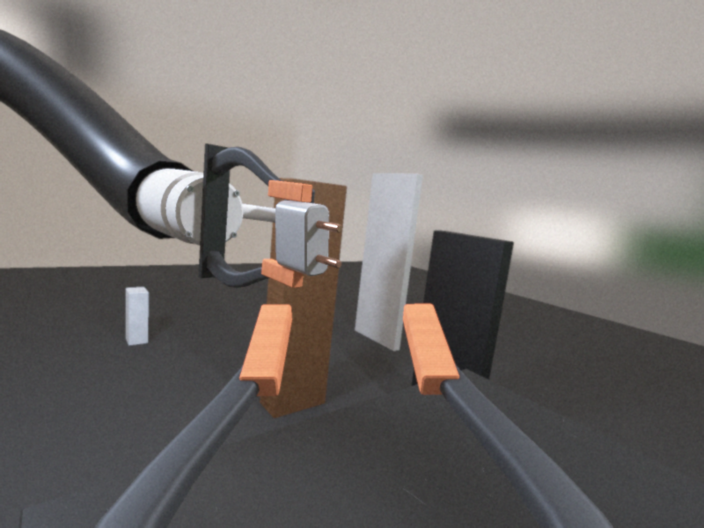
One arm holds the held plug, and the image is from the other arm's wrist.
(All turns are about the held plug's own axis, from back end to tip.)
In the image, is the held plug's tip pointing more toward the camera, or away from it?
Toward
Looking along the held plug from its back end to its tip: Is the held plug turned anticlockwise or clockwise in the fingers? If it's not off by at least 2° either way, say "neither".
Clockwise
